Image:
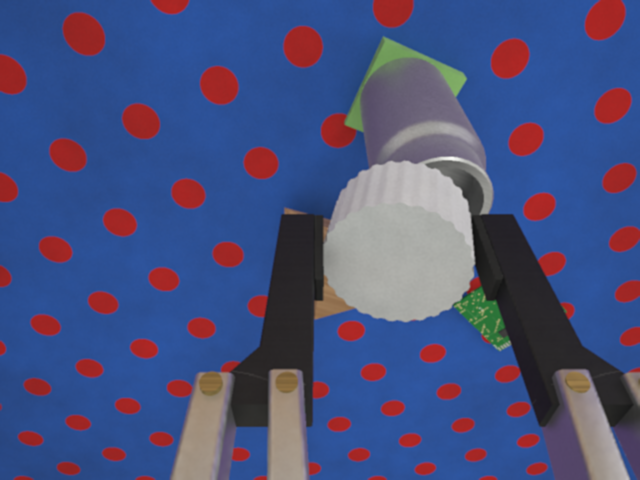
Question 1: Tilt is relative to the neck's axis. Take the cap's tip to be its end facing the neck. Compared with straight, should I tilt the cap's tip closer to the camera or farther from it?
Closer to the camera.
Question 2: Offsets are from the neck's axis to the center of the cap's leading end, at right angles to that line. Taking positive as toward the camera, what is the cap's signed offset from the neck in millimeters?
+7 mm
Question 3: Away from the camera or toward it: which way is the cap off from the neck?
toward
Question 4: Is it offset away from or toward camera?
Toward
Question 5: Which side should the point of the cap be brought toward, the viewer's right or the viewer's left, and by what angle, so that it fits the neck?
The viewer's left, 9.9°
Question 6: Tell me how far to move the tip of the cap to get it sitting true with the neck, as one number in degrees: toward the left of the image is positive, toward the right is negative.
9.9°
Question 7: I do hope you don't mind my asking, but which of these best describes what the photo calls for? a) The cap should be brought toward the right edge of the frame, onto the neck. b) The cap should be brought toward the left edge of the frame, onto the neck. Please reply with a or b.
a
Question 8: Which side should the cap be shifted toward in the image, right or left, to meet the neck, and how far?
Right, 13 mm
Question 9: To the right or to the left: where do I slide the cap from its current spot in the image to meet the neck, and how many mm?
To the right, 13 mm
